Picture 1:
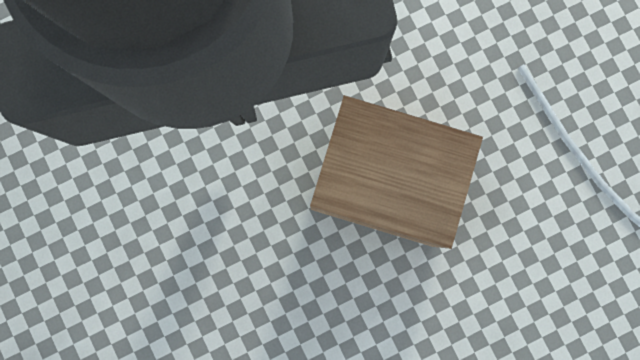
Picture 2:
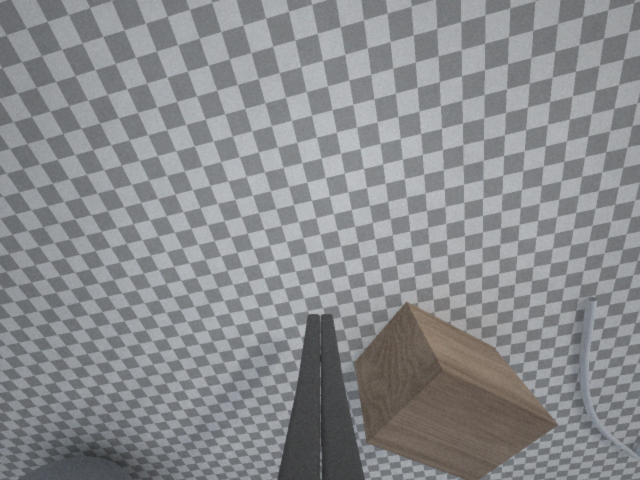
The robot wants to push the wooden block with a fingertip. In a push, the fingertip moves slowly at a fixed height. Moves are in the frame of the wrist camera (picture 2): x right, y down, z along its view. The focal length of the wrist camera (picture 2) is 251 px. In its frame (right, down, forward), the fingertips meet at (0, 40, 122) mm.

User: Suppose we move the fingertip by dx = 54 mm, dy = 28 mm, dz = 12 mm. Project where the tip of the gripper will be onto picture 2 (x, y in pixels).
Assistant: (421, 368)

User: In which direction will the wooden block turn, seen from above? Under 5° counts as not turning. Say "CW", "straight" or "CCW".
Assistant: CW
